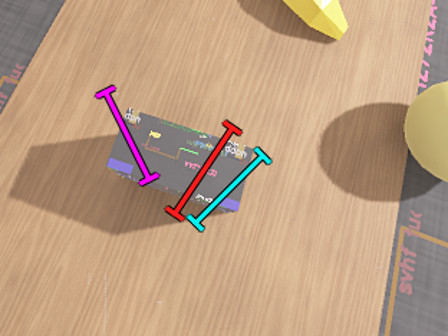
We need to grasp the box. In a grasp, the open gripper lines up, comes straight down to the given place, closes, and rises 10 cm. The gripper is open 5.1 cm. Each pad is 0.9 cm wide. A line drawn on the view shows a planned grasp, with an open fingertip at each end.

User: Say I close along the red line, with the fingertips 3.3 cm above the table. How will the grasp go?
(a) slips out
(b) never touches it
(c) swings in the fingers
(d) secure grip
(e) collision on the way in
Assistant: d
